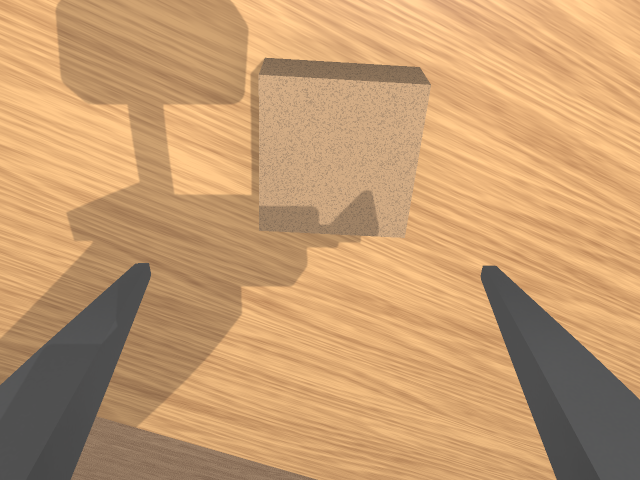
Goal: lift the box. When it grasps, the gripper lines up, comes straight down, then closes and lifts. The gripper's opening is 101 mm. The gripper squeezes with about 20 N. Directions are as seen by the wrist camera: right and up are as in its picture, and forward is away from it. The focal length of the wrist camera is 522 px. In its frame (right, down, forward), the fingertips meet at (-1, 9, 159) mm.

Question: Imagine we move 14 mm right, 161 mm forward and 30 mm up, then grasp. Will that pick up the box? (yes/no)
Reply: yes
